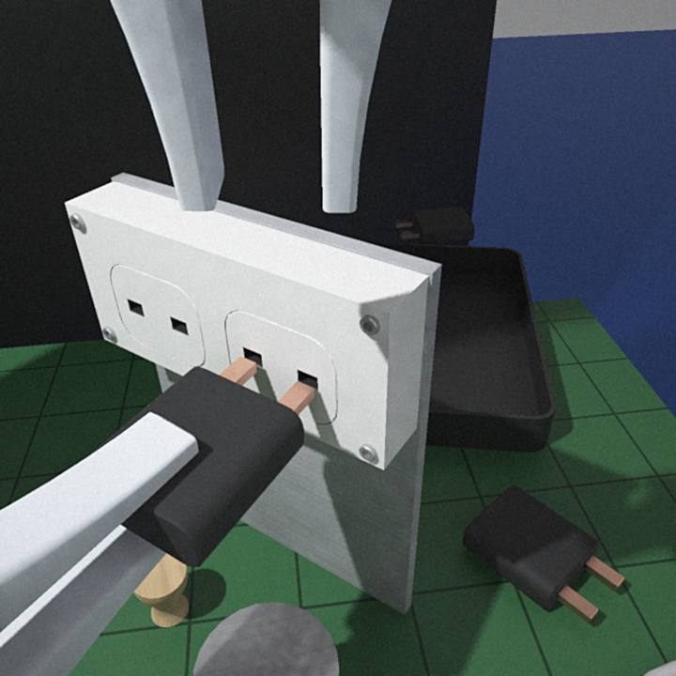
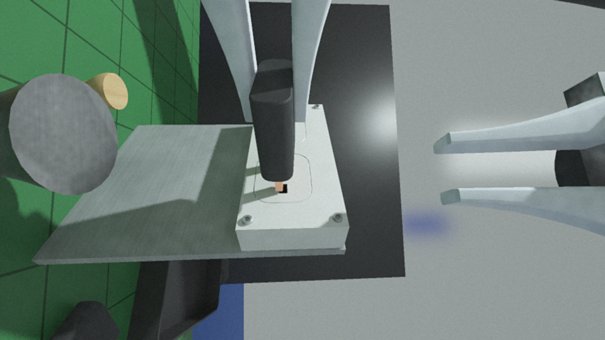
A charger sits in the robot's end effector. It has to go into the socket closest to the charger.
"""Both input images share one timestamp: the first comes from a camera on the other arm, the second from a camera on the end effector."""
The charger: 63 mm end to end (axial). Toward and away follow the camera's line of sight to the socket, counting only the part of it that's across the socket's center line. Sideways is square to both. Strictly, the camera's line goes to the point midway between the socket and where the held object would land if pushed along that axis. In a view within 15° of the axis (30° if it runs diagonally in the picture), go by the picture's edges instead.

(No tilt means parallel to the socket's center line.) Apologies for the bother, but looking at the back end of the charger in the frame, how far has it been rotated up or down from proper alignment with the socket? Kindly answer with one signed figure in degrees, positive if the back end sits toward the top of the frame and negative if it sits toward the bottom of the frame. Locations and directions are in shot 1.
-3°
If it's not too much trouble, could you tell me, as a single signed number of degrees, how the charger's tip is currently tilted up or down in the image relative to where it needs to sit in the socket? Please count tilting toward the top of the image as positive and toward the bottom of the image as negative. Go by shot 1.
+3°
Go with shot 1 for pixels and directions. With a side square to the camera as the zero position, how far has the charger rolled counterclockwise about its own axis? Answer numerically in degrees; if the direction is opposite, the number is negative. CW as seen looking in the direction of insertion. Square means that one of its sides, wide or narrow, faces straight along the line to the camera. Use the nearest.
33
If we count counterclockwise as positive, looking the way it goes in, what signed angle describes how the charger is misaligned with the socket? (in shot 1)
-4°
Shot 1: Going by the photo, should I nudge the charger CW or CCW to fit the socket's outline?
Nudge it 4° CCW.
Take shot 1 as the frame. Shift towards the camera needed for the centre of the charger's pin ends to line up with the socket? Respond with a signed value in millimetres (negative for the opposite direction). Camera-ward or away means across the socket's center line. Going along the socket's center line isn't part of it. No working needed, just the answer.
0.7
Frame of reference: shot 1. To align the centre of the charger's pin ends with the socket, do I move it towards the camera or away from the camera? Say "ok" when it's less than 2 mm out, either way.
ok
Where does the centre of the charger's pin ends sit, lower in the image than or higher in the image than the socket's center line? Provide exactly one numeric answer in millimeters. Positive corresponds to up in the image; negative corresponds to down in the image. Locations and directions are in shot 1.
-1.2
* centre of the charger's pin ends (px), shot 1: [277, 375]
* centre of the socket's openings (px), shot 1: [279, 368]
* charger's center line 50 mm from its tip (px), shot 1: [168, 483]
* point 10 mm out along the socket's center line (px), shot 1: [259, 385]
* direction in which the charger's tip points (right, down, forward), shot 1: [0.51, -0.53, 0.68]
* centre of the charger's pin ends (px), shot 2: [280, 174]
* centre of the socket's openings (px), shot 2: [283, 175]
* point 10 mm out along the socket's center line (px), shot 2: [282, 164]
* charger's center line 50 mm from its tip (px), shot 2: [275, 103]
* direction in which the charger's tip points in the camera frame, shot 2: [-0.02, 0.69, 0.72]
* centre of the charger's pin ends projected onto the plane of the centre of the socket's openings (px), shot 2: [280, 176]
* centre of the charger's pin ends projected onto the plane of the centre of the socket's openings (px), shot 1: [281, 372]
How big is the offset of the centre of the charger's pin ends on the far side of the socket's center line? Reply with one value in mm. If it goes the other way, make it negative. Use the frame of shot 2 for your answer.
-0.4
